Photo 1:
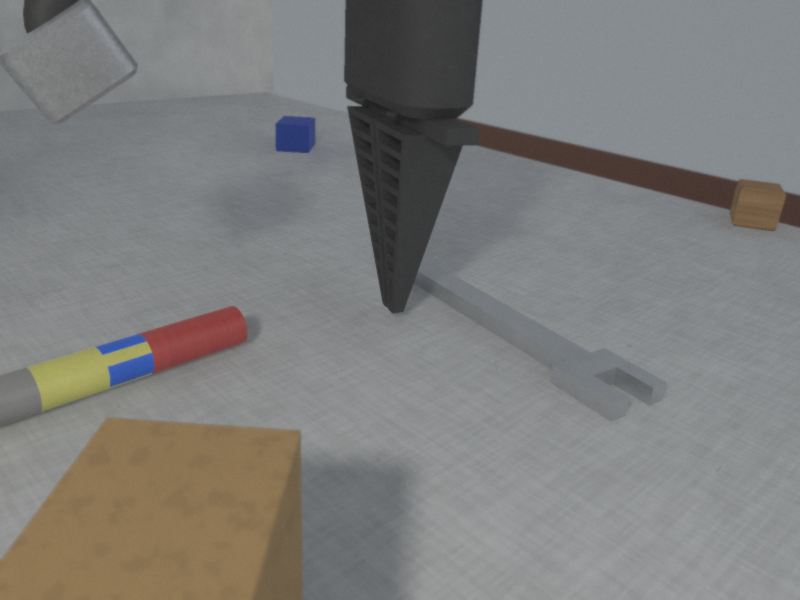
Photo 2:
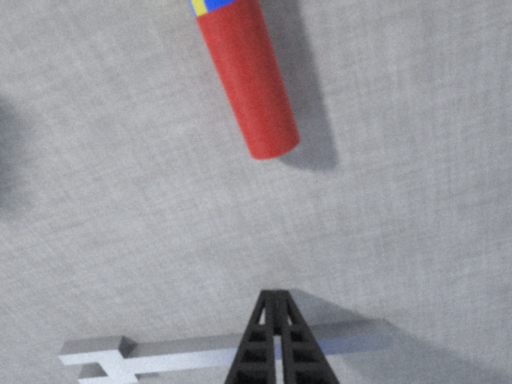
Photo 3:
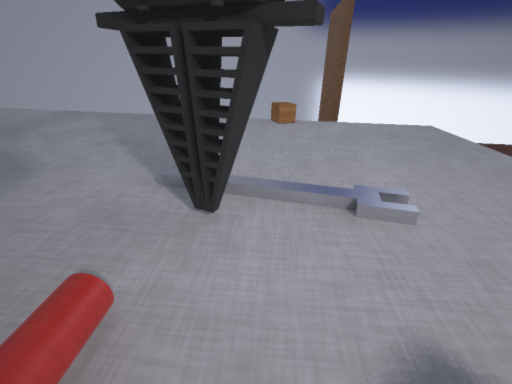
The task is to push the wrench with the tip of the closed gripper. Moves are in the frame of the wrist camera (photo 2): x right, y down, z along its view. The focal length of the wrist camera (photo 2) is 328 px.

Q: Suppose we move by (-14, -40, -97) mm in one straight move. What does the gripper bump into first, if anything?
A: Nothing
